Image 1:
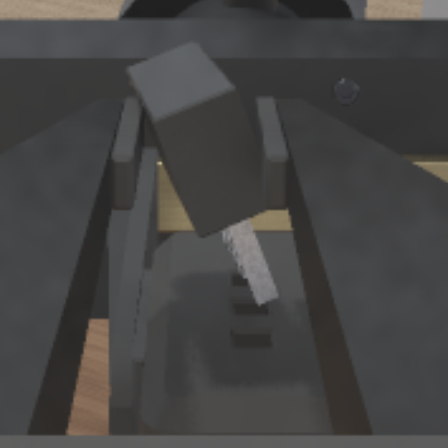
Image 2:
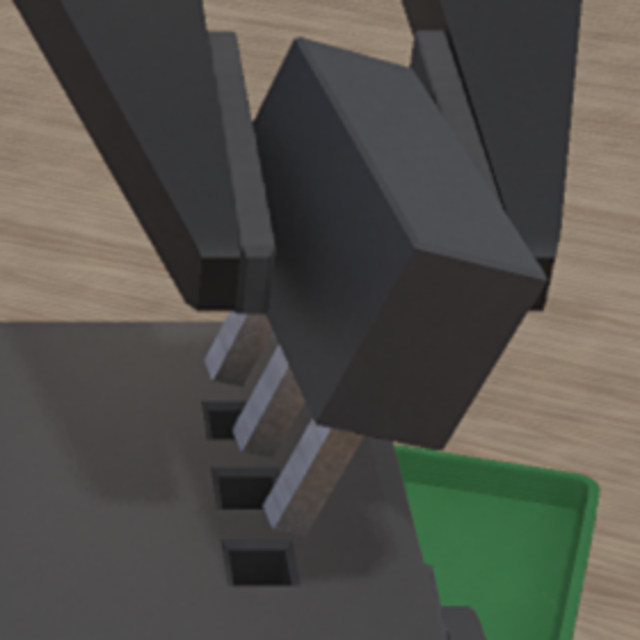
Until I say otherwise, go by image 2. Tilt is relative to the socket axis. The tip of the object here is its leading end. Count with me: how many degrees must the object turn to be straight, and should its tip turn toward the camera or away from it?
4 degrees, away from the camera.

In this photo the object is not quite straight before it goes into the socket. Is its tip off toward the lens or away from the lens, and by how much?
Toward the lens, 4°

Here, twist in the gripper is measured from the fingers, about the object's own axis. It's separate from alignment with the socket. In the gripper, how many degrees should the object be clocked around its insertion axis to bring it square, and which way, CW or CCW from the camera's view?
10° CW

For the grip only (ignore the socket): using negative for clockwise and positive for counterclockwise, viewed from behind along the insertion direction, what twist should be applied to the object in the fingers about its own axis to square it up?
-10°

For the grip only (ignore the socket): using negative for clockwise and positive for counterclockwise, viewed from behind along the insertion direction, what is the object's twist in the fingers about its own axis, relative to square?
10°

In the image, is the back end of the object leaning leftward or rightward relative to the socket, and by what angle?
Rightward, 20°

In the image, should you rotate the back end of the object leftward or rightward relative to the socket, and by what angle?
Leftward, 20°

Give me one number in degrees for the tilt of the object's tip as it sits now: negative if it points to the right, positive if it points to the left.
+20°

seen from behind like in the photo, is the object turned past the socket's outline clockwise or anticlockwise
anticlockwise

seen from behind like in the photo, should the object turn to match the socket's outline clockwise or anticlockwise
clockwise
